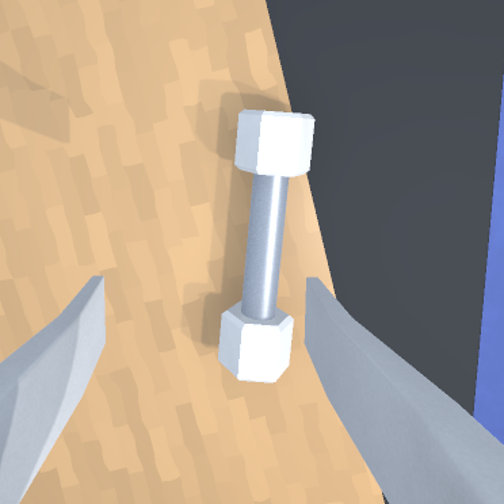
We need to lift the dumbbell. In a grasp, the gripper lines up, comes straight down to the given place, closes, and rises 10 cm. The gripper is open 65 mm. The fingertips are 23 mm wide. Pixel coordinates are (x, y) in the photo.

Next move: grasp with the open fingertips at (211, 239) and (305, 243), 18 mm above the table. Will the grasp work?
Yes
